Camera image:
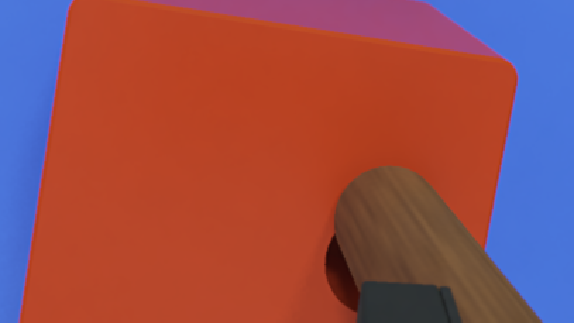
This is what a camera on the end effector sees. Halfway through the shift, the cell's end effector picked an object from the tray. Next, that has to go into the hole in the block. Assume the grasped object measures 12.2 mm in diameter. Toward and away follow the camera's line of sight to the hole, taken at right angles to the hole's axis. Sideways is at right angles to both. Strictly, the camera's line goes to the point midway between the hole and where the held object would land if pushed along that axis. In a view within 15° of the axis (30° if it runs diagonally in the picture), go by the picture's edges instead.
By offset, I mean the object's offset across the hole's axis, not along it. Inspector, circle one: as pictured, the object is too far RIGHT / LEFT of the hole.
Right

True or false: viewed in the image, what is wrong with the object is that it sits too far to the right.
True

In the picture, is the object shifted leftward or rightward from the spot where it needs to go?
It's shifted rightward.

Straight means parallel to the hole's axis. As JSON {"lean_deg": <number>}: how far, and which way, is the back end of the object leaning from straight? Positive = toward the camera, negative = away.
{"lean_deg": 2}

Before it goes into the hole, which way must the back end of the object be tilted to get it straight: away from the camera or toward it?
The back end must be tilted 2° away from the camera.

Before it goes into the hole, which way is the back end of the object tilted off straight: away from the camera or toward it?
The back end is tilted 2° toward the camera.

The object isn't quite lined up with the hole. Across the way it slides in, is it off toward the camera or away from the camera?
toward

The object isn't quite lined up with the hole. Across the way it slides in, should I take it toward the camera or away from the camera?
away

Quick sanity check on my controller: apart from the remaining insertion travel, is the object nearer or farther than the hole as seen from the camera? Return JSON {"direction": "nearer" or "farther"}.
{"direction": "nearer"}

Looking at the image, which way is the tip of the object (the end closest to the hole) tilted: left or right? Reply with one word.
left

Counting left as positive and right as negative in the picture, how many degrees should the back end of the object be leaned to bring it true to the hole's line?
2°

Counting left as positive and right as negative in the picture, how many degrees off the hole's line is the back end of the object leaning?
-2°
